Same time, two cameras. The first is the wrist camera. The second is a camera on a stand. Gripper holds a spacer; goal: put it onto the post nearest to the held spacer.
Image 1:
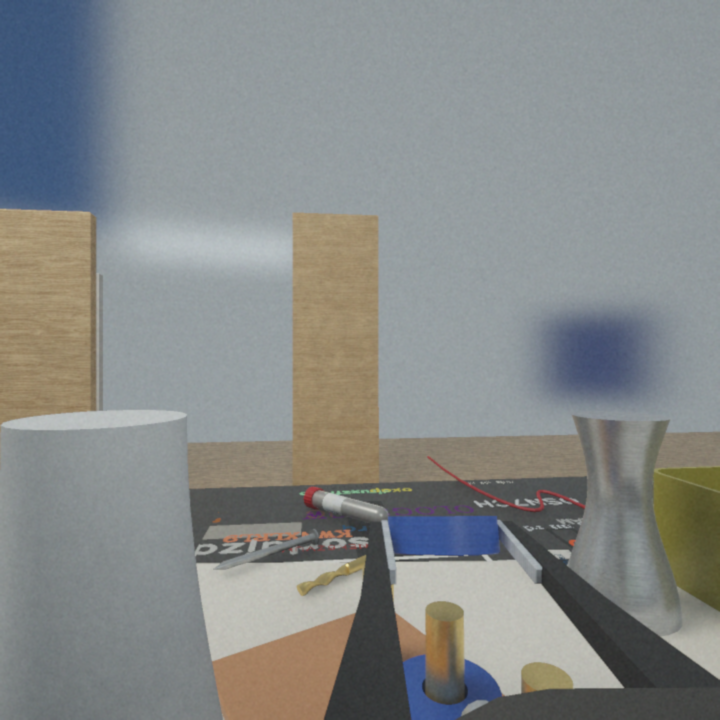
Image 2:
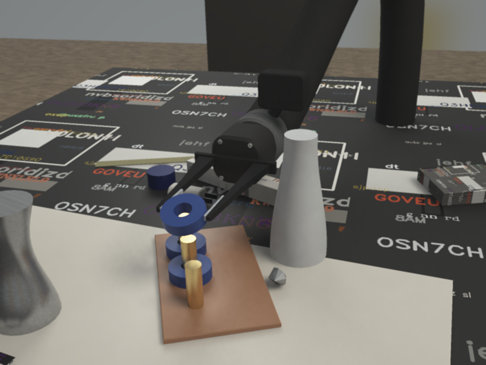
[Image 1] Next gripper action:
Swing the spacer's back end 3.4 degrees right and 18.2 degrees towards the camera, pivoting on its bottom. Shift the spacer 2 mm towards the camera. Then guide it straight on.
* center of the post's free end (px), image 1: (444,610)
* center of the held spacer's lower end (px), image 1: (443,551)
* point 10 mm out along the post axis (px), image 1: (444,583)
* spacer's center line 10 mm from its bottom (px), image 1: (441,523)
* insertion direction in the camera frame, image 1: [0.00, 1.00, 0.00]
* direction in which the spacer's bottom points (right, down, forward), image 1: [0.00, 0.95, -0.32]
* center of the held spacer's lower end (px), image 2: (185,219)
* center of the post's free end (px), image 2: (188,238)
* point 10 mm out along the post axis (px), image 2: (187,229)
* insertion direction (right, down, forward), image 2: [0.02, 0.91, 0.42]
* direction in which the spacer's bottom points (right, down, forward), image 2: [0.13, 0.73, 0.67]
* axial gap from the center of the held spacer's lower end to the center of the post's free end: 21 mm
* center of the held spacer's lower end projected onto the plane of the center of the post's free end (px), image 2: (187,239)
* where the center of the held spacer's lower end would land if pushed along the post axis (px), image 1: (443,608)
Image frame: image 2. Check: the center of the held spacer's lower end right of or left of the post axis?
left
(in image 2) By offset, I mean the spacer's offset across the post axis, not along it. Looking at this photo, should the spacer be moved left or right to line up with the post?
It should be moved right.
